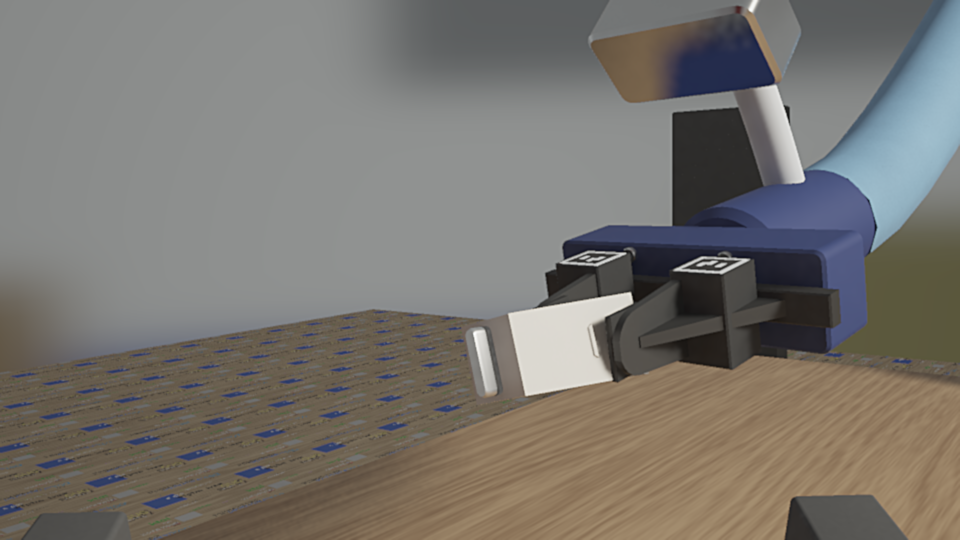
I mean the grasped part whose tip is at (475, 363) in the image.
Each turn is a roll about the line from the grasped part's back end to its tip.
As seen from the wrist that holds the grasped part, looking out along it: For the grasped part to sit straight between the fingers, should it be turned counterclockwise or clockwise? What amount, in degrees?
counterclockwise, 16.7 deg
